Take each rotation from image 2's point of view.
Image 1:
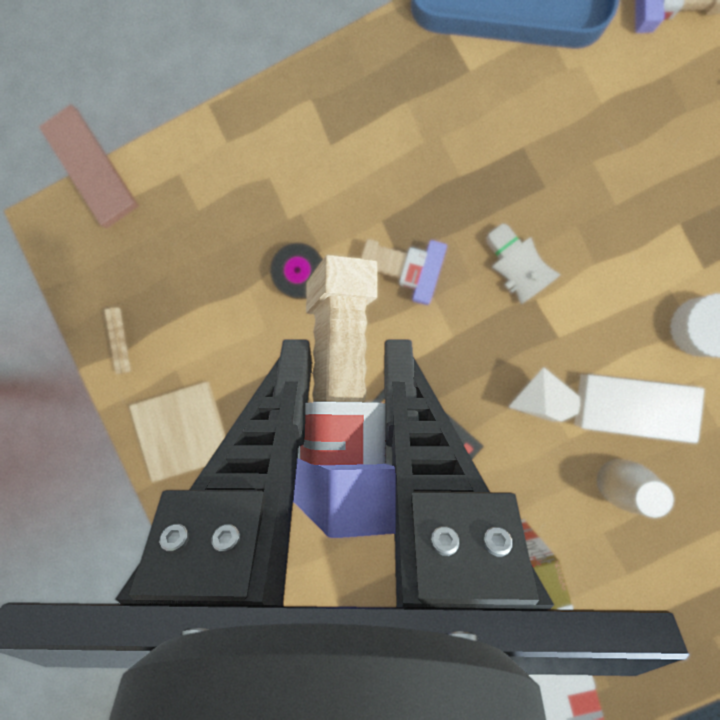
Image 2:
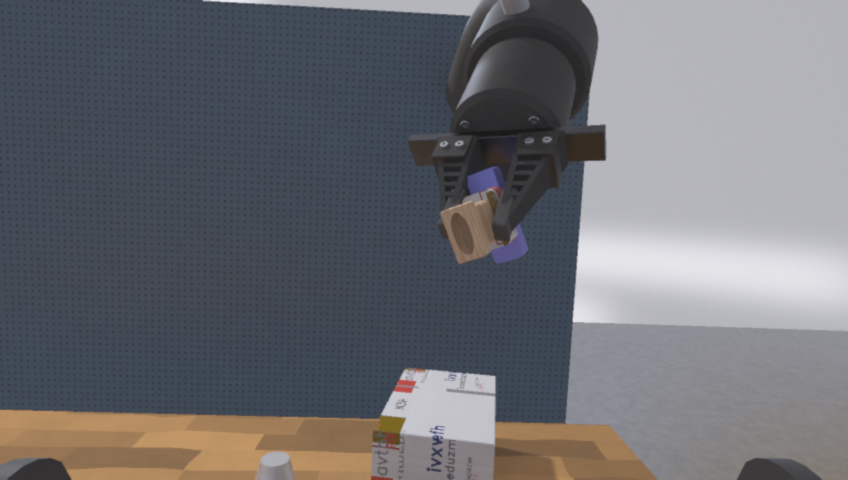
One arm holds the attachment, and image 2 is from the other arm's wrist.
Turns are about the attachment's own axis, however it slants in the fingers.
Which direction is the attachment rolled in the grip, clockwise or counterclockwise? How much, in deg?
19° counterclockwise

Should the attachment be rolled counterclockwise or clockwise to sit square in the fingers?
Clockwise
